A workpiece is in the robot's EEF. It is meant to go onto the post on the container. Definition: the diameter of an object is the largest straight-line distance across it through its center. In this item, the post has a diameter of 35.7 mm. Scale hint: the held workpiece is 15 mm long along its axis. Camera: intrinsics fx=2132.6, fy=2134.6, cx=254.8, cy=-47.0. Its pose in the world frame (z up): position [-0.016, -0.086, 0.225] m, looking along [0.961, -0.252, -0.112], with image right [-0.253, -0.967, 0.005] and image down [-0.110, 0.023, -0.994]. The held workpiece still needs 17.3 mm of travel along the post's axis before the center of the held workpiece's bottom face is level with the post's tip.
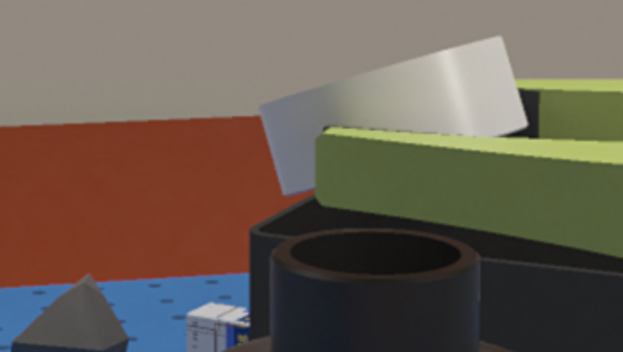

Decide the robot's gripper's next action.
Tilt the workpiece's back end 17 degrees right and 11 degrees towards the camera, pivoting on its leading end. Shift the workpiece 0.005 m left and 0.007 m away from the camera. Then slide it straight on.
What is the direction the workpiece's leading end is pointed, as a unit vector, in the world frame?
[-0.26, -0.22, -0.94]
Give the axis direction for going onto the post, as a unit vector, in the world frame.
[0.00, 0.00, -1.00]
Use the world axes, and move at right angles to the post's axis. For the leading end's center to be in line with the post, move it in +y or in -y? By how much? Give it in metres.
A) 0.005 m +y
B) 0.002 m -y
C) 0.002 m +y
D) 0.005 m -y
C
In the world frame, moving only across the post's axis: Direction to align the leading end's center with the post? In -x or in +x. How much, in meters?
0.008 m +x
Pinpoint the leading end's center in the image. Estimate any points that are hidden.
(405,161)
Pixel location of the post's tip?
(375,252)
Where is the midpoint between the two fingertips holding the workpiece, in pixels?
(362,136)
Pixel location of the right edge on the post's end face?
(476,254)
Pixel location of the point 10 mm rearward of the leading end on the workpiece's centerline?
(388,103)
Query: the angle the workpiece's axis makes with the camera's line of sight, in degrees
89
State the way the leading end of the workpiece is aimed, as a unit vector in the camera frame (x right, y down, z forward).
[0.27, 0.96, -0.09]
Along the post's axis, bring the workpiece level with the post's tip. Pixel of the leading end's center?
(404,263)
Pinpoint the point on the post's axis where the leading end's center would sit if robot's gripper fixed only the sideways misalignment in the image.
(376,152)
